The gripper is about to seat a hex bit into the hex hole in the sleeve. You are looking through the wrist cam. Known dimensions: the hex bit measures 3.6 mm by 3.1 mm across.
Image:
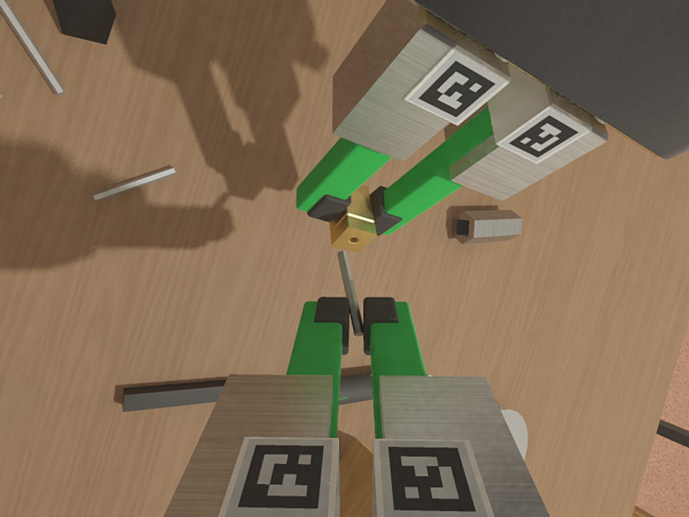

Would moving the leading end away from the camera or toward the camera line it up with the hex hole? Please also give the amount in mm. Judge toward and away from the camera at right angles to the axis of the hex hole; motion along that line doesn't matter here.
0 mm
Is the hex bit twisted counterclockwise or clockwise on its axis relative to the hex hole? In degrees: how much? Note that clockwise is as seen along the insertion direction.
Hard to tell from this view: somewhere between 17 deg clockwise and 25 deg counterclockwise. A closer look or another angle would help.
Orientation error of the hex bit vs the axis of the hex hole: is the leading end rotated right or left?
left
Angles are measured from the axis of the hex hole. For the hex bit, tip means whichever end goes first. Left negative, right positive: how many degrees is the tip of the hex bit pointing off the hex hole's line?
-5°
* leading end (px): (341, 252)
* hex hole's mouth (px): (353, 240)
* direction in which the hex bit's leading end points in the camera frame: [-0.18, -0.83, 0.52]
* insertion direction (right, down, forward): [-0.10, -0.84, 0.54]
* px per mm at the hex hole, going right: 2.7
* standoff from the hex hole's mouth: 5 mm
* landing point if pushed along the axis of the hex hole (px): (340, 242)
